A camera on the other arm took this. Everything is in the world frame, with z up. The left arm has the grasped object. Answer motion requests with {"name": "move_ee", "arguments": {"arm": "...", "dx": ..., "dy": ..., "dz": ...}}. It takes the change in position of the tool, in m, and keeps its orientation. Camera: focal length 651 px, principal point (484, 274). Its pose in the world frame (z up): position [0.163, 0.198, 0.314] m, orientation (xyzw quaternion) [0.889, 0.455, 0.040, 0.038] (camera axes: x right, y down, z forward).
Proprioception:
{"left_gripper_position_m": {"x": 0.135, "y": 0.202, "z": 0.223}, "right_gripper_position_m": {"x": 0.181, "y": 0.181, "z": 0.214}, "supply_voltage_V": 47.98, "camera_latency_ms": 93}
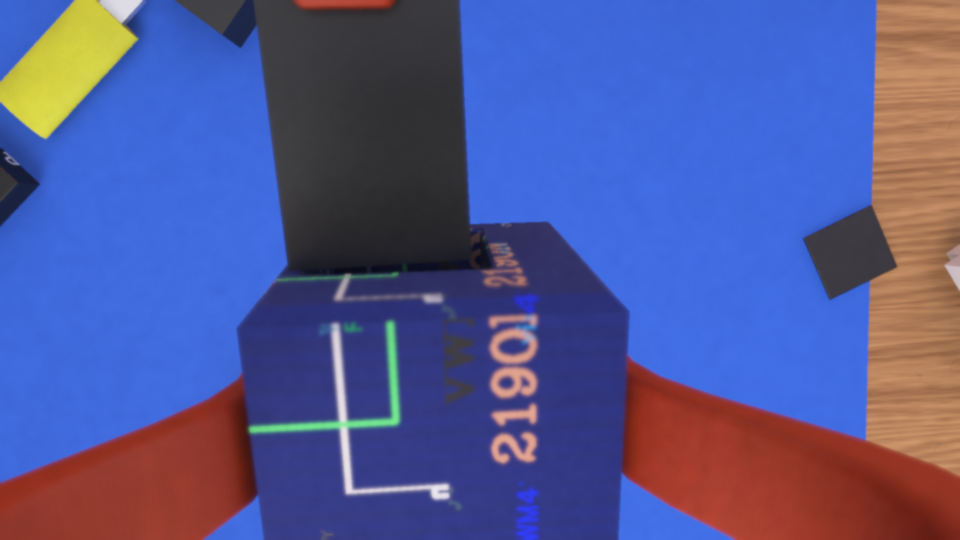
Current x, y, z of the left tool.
{"x": 0.135, "y": 0.202, "z": 0.223}
